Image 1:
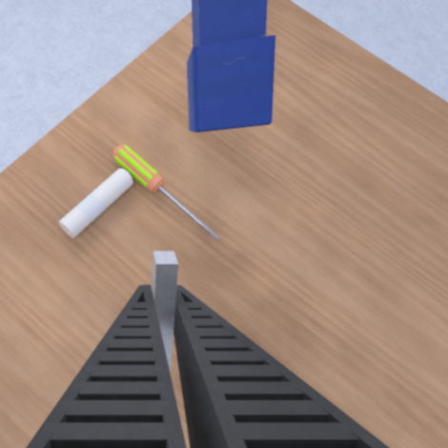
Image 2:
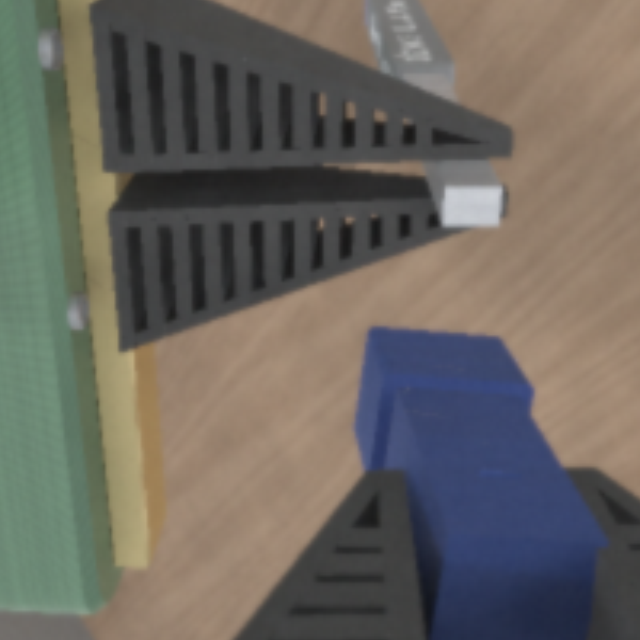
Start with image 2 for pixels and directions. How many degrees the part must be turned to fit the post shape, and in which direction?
6.5° counterclockwise
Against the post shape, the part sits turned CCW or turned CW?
CW
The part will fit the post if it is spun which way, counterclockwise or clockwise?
counterclockwise
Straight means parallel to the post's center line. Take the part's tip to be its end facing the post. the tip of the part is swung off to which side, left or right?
left
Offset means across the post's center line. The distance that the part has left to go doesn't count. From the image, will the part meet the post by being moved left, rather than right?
No
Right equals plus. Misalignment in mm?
-10.3 mm
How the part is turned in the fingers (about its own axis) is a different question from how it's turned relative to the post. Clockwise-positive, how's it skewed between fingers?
+7.7°
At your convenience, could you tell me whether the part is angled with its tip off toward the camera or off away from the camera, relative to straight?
Away
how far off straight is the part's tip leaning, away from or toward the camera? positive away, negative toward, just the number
+4.7°
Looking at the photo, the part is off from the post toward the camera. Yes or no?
No
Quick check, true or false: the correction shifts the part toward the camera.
True
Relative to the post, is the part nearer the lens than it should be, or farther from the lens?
Farther
